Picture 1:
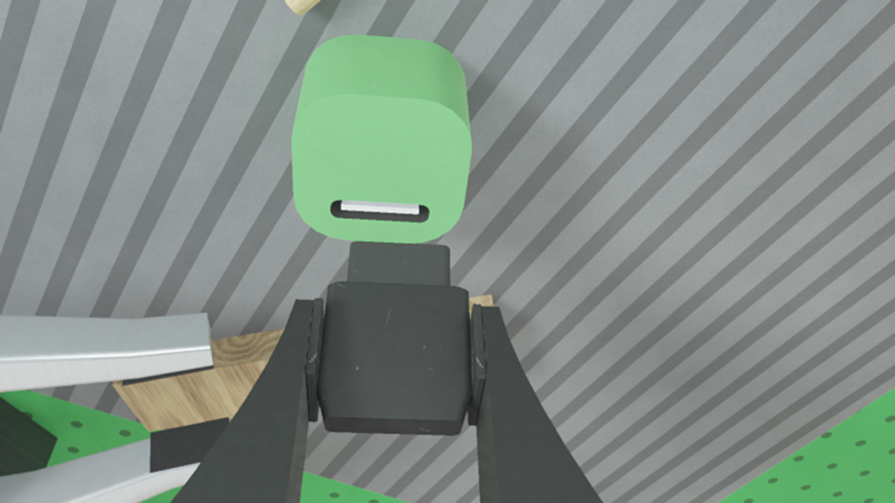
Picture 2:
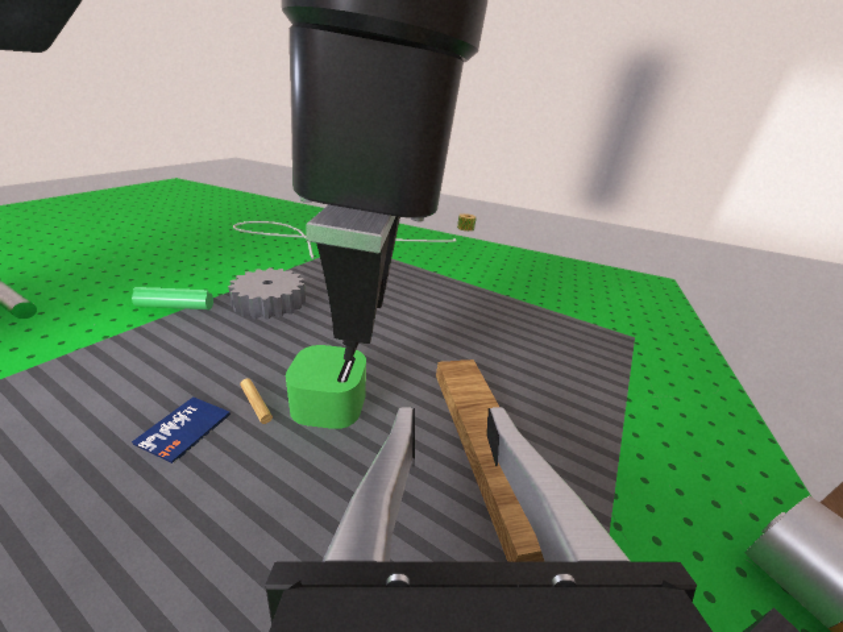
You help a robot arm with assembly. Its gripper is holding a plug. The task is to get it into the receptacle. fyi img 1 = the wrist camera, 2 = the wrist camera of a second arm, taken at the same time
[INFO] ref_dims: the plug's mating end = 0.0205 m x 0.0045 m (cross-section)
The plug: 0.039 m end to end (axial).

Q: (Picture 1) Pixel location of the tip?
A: x=400, y=248

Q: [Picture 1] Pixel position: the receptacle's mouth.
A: x=380, y=211

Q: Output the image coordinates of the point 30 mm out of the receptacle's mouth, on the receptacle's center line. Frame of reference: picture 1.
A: x=374, y=314

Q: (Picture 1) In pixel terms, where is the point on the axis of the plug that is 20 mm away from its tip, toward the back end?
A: x=397, y=331

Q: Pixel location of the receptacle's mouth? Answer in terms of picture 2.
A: x=346, y=368

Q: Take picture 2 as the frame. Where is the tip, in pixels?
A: x=351, y=348

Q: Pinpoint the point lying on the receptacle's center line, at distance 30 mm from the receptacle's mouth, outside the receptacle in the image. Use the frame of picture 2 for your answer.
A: x=345, y=318

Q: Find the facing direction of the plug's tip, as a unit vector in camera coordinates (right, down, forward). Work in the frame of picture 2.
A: [-0.27, 0.82, 0.51]

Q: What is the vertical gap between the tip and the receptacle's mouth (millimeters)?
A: 10 mm

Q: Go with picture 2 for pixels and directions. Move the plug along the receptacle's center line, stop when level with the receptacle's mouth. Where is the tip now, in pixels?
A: x=351, y=363

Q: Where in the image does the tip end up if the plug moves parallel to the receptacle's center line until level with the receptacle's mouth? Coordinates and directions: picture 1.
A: x=400, y=218

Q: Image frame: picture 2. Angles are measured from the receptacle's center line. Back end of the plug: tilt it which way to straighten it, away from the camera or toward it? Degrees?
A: Away from the camera, 3°

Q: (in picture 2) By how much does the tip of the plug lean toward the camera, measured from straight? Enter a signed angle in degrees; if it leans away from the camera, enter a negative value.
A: -3°

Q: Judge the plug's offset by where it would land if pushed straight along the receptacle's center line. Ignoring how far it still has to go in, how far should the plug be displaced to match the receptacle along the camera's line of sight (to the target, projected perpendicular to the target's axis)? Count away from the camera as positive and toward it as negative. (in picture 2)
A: -4 mm

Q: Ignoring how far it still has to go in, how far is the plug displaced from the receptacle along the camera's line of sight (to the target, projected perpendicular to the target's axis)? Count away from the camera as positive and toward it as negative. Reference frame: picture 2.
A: +4 mm

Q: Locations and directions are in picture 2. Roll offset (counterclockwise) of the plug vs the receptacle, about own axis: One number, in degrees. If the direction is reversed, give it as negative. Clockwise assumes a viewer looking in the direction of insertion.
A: 1

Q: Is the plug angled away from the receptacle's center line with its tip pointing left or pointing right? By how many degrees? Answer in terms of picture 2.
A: left, 10°

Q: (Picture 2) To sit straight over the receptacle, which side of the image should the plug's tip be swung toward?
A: Right
